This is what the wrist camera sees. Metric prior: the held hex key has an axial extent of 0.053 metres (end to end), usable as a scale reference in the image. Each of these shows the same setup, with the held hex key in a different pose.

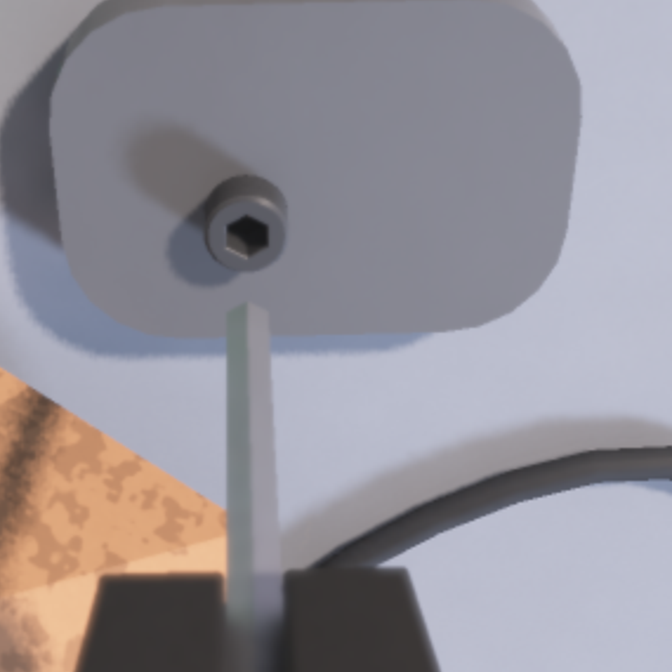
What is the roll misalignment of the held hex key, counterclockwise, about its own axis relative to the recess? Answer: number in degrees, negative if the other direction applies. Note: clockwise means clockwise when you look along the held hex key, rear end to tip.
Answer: 0.0
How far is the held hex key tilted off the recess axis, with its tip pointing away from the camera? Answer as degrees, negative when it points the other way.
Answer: 0.0
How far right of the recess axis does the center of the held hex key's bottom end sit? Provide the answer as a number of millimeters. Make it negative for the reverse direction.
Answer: 0
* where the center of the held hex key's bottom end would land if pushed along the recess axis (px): x=244, y=217
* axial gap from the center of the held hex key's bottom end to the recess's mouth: 18 mm

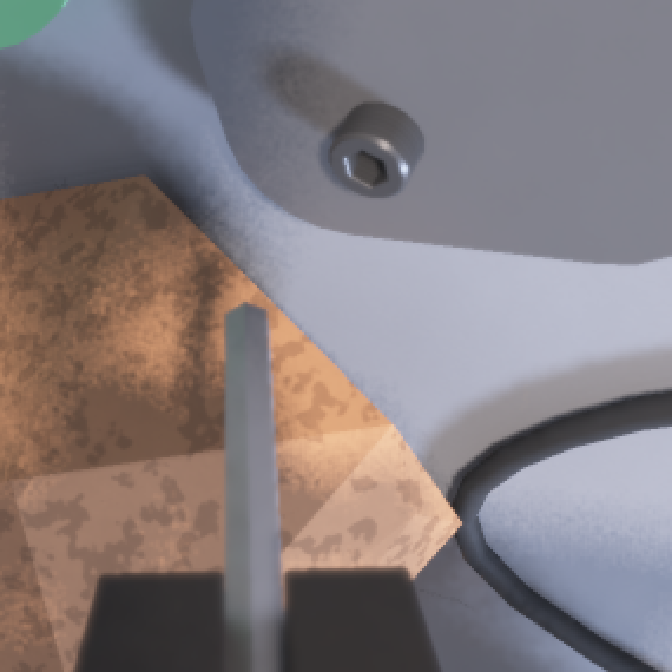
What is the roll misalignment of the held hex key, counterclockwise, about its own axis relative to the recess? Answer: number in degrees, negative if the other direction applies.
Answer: -5.2
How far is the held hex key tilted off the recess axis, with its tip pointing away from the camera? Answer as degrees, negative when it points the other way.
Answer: 28.5
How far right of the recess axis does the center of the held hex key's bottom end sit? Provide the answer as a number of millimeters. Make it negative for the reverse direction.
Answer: -3
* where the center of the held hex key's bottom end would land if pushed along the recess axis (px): x=357, y=123
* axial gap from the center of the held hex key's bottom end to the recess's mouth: 24 mm

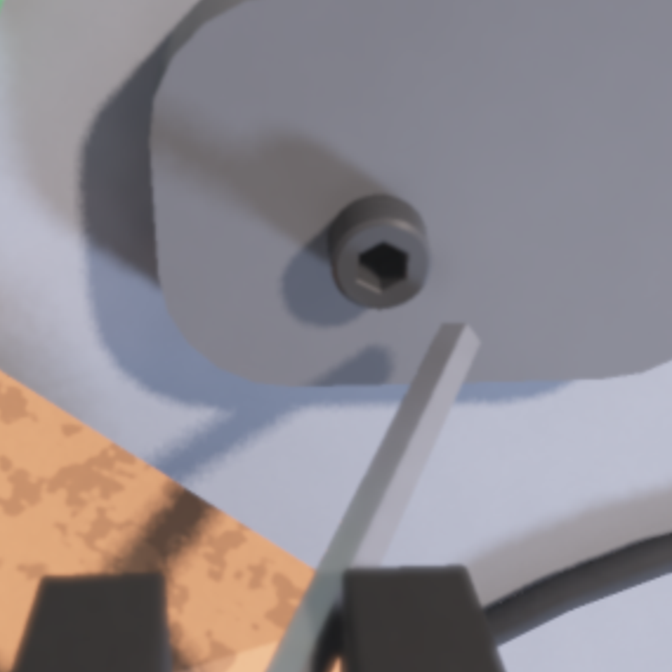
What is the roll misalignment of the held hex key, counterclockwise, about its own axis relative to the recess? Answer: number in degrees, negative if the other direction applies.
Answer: -21.0
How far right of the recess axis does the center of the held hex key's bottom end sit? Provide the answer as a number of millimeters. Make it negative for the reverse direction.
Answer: 4
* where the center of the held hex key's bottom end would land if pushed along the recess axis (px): x=454, y=332
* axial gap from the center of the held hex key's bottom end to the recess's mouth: 1 mm

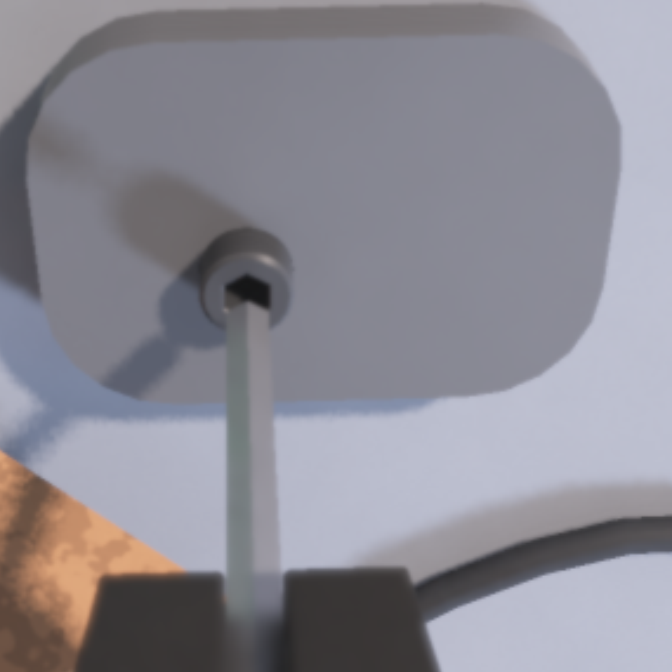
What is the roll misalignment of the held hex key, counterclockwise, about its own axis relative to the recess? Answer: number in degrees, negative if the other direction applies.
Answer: 0.0
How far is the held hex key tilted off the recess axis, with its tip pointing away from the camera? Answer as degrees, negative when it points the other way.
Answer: 0.0
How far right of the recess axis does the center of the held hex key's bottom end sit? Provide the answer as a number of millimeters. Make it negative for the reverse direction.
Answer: 0
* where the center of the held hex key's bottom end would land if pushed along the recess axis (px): x=246, y=297
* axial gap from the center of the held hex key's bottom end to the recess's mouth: 4 mm

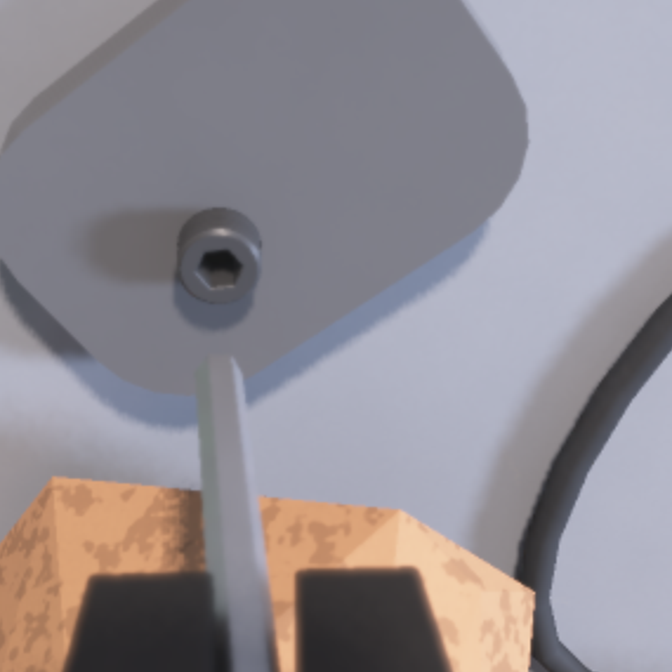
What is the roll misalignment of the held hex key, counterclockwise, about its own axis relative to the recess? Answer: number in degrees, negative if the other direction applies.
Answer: -12.7
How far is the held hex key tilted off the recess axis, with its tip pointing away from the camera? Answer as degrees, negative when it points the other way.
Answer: 7.8
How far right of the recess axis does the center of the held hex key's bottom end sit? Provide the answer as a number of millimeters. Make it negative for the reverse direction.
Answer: 0
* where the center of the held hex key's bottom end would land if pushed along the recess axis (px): x=219, y=270
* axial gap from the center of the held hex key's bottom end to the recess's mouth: 17 mm

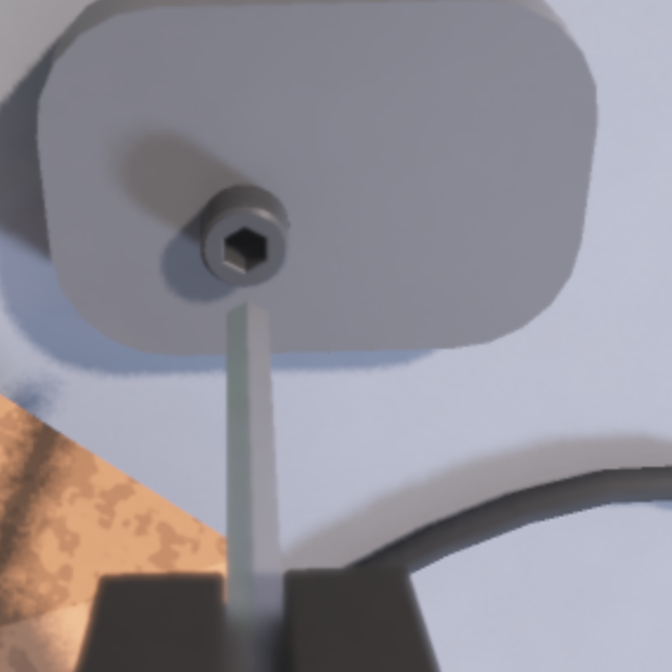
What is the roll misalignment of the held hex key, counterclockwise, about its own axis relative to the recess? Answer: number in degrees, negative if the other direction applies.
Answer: 0.0
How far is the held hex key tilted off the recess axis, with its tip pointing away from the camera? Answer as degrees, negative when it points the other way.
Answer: -0.1
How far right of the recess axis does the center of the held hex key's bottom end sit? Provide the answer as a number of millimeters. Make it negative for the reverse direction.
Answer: 0
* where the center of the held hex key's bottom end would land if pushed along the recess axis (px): x=245, y=249
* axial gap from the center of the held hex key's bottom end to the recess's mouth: 12 mm

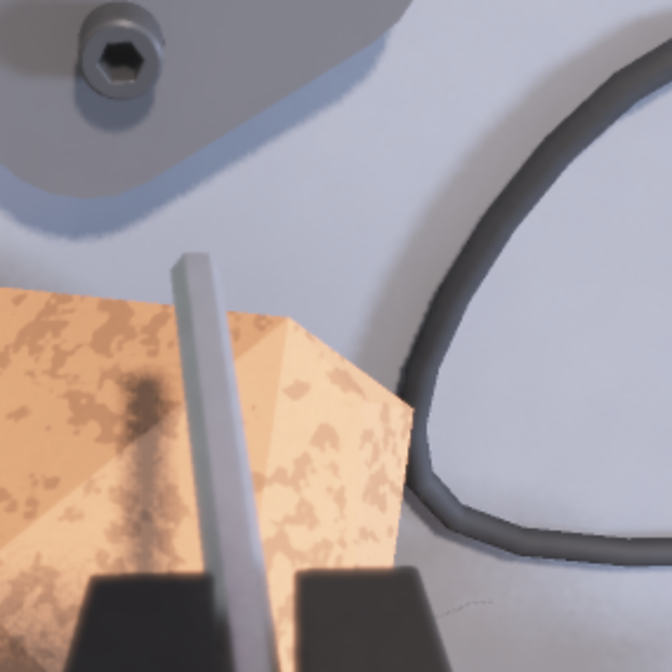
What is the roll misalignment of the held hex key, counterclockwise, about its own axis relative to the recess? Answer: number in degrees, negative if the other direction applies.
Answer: -8.2
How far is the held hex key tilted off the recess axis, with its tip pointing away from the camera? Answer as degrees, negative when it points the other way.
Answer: -4.2
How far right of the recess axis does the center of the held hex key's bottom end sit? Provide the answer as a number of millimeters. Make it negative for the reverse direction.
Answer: 6
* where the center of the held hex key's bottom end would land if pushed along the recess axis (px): x=185, y=96
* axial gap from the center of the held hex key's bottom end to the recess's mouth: 29 mm

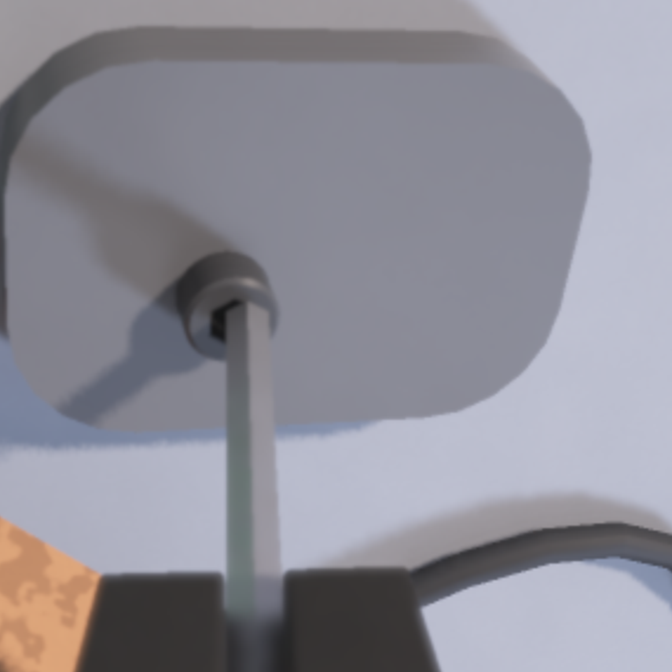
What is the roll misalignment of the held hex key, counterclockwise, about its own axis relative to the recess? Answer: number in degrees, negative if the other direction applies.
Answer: 4.7
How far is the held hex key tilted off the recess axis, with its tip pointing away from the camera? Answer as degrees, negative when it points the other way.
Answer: 3.8
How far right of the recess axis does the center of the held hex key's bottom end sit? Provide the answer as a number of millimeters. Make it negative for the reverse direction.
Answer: 1
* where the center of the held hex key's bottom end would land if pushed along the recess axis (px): x=246, y=318
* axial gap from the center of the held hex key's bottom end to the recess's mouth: 0 mm
